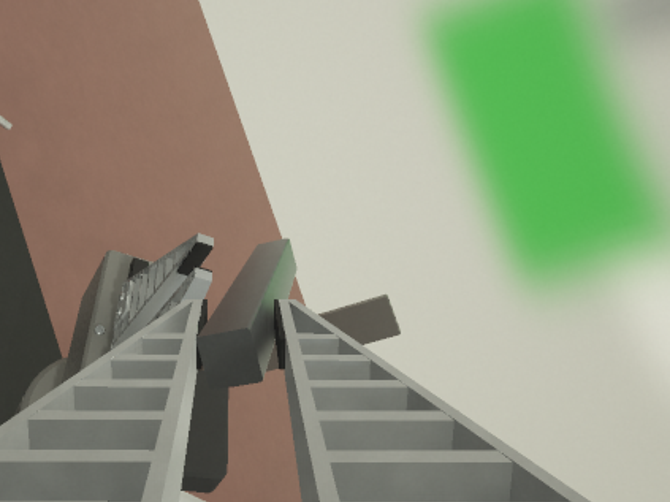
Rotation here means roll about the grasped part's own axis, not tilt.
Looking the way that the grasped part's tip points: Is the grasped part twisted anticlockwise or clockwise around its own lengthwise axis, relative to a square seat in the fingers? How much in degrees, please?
anticlockwise, 15.1°

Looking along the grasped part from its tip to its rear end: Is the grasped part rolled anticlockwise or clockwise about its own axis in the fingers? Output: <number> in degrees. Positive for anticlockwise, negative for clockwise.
-15.1

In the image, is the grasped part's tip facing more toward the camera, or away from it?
away

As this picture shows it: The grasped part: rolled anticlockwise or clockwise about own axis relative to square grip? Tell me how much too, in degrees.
anticlockwise, 15.1°

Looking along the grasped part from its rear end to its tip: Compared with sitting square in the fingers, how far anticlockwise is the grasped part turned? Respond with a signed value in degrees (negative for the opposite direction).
+15.1
